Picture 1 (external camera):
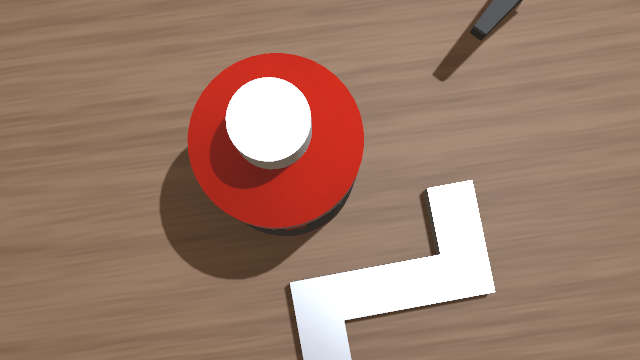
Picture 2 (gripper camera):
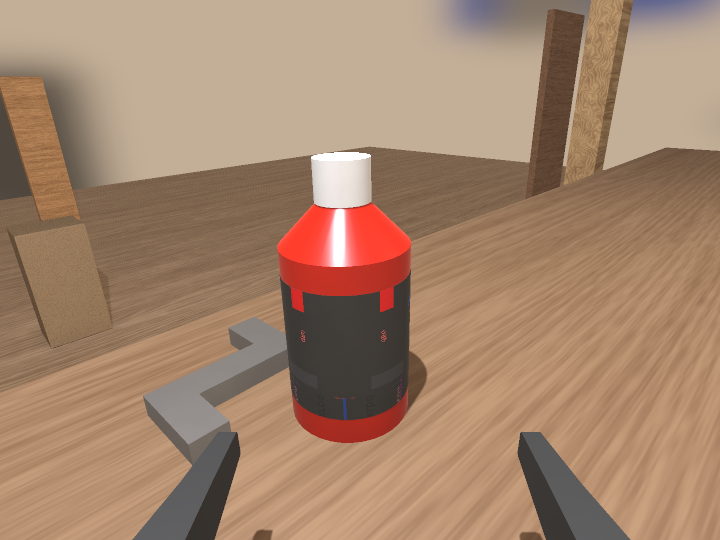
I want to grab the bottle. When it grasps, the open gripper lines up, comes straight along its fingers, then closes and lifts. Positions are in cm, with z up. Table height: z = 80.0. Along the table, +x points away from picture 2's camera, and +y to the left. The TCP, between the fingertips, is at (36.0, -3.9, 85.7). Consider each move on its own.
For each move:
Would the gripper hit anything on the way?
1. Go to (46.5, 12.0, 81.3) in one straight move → Yes
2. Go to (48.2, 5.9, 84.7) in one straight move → Yes
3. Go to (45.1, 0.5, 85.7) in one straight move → Yes
